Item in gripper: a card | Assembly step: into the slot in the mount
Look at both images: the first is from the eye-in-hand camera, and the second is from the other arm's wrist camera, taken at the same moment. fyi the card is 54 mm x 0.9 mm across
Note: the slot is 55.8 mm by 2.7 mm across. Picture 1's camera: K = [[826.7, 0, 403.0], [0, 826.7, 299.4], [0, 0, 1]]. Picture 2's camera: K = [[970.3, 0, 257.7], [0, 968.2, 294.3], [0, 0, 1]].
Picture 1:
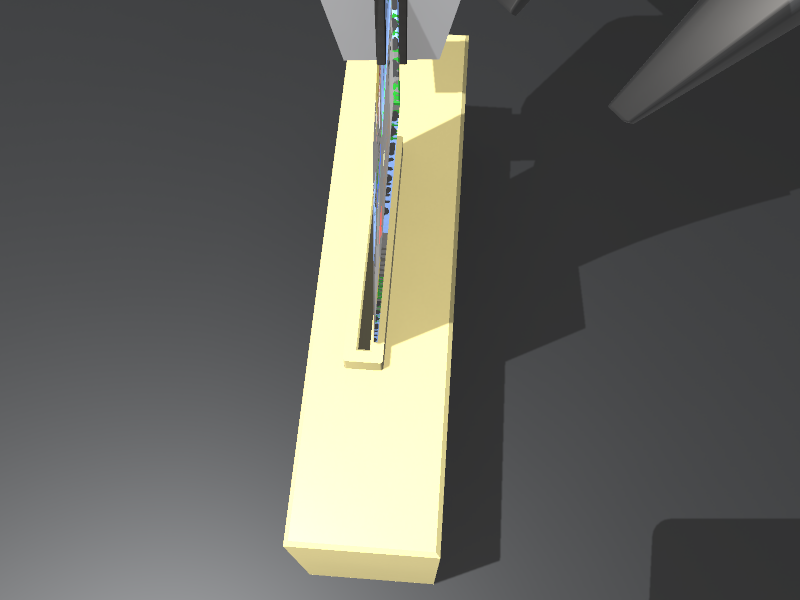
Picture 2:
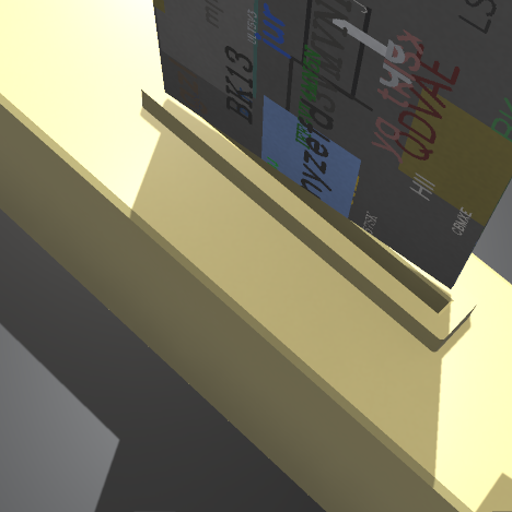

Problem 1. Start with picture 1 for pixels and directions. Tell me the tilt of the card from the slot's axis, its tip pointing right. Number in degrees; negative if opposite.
-4
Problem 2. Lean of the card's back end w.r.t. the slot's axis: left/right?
right
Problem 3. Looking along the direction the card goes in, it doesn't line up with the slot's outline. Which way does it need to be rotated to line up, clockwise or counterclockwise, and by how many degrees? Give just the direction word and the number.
clockwise 5
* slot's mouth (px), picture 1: [374, 241]
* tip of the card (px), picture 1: [375, 237]
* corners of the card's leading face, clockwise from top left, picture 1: [373, 148], [376, 148], [377, 337], [373, 337]
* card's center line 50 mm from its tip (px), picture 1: [383, 107]
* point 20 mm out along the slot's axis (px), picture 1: [371, 197]
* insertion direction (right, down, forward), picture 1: [0.01, 0.42, 0.91]
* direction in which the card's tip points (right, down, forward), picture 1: [-0.06, 0.42, 0.91]
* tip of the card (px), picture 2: [303, 185]
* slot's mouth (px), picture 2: [302, 189]
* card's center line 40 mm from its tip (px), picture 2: [324, 18]
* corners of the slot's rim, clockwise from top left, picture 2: [167, 87], [179, 78], [450, 300], [438, 312]
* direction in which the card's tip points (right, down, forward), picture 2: [-0.02, 0.37, 0.93]
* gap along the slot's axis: 2 mm
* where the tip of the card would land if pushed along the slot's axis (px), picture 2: [302, 190]
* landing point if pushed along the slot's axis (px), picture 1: [375, 240]
